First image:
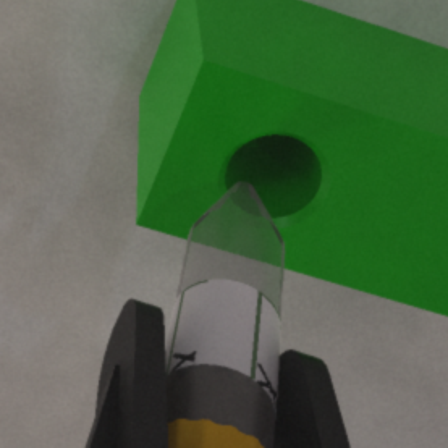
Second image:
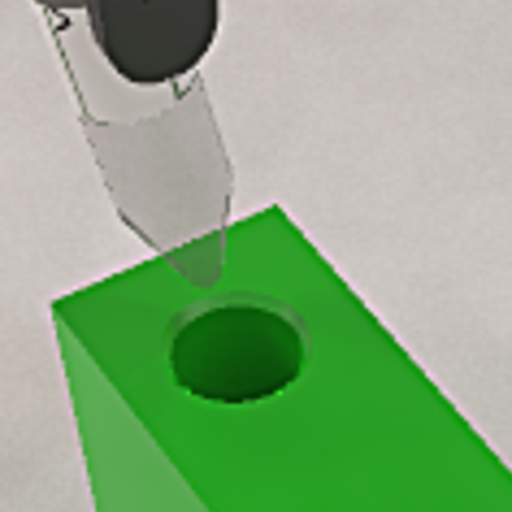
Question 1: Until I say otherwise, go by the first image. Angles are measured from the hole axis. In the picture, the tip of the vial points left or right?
right

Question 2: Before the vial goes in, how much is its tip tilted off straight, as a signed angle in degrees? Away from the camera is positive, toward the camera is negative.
-3.0°

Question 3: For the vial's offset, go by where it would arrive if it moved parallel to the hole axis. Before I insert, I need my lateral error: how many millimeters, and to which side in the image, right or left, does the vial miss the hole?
4 mm, left

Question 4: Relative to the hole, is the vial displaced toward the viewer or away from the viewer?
Toward the viewer

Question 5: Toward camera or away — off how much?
3 mm toward the camera.

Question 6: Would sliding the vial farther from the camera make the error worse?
No
